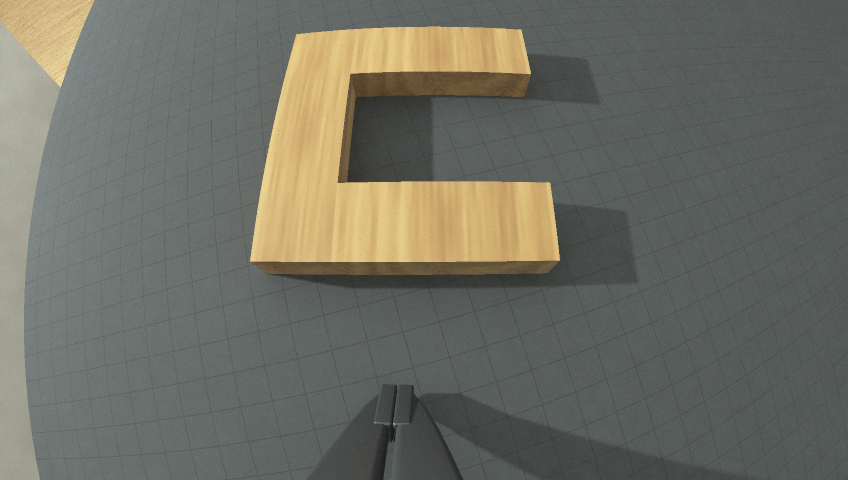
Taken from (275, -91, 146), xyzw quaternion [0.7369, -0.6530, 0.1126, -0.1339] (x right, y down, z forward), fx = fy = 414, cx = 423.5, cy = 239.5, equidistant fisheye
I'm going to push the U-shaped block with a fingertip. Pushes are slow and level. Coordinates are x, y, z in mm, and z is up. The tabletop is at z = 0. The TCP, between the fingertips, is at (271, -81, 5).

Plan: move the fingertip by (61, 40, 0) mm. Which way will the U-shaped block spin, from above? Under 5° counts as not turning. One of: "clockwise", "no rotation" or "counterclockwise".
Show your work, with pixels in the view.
The push goes from (397, 393) to (317, 212).
In the view, it goes mostly up.
The center of mass is at (386, 133). Projected to the push's height, it's at (387, 137).
The push's line passes left of the center of mass.
Pushing up, left of the center of mass, turns it clockwise.
Answer: clockwise

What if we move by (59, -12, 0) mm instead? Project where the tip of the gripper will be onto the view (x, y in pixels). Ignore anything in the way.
(452, 234)

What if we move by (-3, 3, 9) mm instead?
(386, 401)
